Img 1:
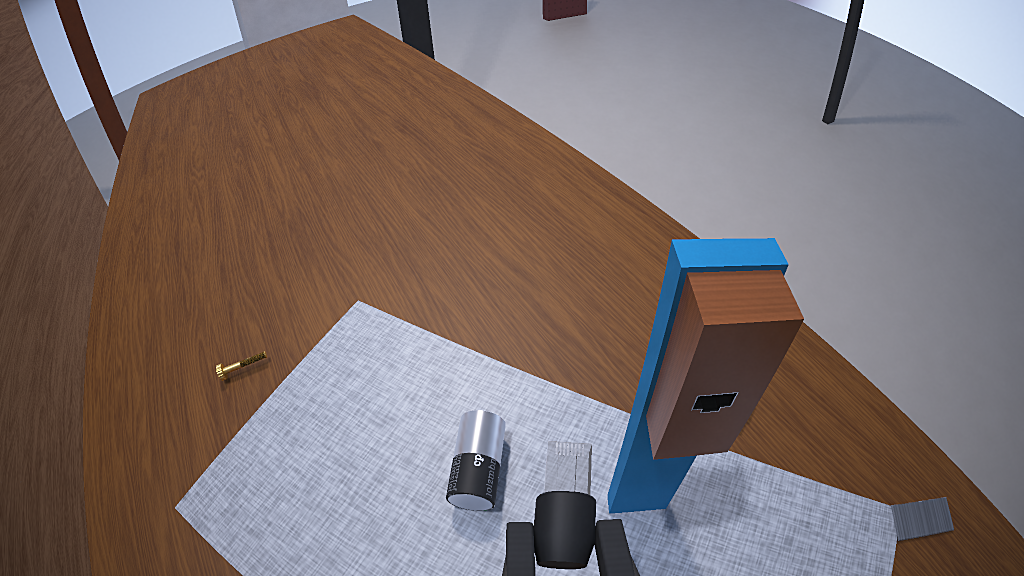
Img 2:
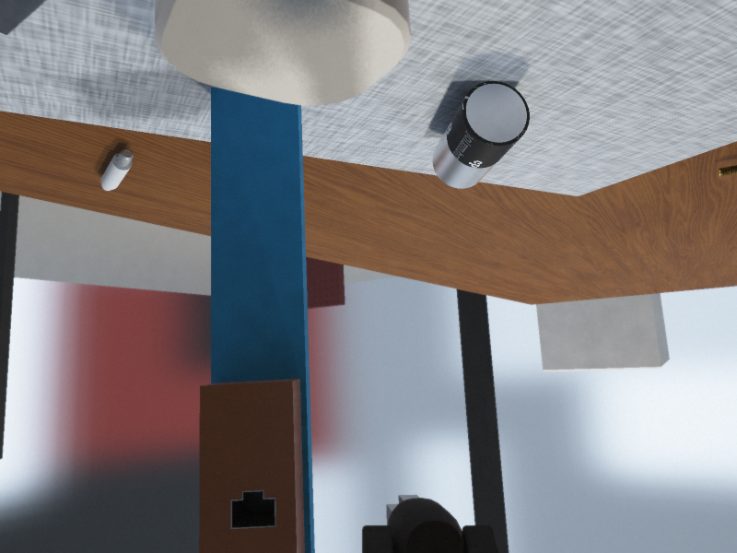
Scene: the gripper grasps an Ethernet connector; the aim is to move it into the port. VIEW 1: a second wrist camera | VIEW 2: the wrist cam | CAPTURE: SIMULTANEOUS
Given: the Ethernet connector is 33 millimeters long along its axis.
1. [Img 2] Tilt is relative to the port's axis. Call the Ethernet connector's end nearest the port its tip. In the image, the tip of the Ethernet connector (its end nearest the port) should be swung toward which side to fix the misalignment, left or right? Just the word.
right
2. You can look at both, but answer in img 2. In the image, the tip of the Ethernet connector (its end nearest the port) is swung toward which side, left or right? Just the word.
left
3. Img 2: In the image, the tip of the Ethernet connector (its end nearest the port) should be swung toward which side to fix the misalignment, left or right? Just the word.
right
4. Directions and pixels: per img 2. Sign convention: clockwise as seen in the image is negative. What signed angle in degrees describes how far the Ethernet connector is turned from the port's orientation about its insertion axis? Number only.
-3
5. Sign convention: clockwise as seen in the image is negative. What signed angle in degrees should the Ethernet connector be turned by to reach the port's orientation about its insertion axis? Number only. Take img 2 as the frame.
3
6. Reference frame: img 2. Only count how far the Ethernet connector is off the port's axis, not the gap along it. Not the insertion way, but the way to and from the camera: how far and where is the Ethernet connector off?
13.2 mm too close to the camera
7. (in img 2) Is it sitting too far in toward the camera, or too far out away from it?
Too far in toward the camera
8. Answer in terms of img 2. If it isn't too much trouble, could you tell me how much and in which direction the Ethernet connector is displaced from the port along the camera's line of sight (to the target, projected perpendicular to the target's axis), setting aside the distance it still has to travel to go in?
13.2 mm toward the camera
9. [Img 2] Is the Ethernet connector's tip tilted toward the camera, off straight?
No.
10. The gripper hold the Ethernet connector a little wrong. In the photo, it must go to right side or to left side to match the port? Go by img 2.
Left side
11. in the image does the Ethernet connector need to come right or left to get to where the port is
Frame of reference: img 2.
left
